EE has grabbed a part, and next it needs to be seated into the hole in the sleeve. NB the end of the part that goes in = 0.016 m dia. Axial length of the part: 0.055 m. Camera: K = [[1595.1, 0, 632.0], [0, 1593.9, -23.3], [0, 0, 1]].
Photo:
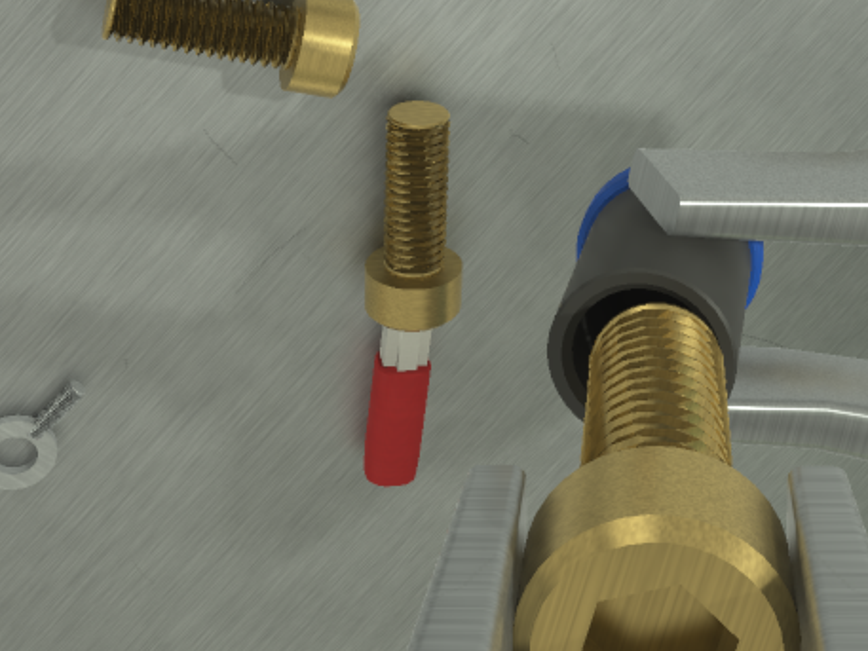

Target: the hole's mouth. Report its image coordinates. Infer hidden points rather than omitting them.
(641, 359)

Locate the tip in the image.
(656, 361)

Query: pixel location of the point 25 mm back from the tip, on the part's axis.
(656, 470)

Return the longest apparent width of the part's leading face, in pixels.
122

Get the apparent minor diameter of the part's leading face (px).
112

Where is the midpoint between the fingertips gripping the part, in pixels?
(656, 543)

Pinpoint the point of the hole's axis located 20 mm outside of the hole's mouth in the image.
(618, 442)

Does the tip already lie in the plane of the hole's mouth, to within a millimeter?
Yes

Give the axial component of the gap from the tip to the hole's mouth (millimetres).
1.0

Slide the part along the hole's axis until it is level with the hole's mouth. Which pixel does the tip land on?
(657, 357)

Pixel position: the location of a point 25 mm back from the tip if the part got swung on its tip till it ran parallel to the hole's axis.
(629, 469)

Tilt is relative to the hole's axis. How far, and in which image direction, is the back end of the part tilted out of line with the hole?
6.2° to the right

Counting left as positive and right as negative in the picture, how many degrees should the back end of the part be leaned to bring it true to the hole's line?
6.2°

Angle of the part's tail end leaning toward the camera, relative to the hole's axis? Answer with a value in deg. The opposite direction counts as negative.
1.5

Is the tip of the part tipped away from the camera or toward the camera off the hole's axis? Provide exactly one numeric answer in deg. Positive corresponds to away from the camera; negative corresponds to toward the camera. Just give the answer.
1.5

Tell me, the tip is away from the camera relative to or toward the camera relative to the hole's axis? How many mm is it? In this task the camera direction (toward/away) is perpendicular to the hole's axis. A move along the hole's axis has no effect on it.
0.7 mm toward

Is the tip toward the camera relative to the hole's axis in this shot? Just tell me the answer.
Yes

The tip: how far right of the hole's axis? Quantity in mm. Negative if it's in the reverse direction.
1.8
